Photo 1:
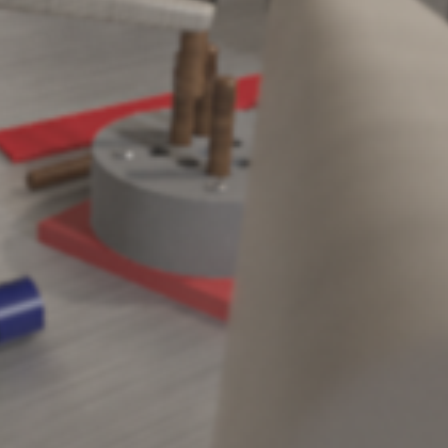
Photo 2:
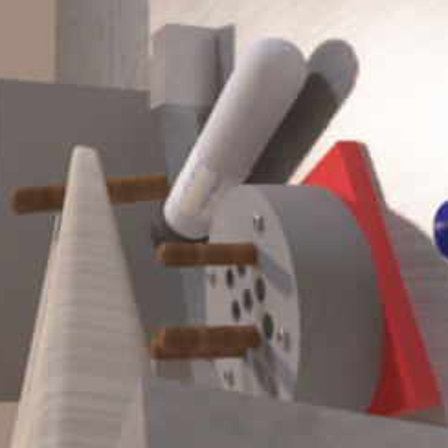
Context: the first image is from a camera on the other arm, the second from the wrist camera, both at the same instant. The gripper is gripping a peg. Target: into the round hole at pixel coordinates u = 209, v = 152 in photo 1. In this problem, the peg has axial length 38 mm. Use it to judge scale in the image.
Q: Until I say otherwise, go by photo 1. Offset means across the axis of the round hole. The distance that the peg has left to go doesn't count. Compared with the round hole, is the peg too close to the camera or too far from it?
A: Too close
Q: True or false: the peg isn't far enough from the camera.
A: True
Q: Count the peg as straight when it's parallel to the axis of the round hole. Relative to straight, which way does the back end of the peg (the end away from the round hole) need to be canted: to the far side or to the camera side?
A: Camera side
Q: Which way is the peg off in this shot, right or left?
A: It's off to the left.
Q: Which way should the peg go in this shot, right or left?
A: It should go right.
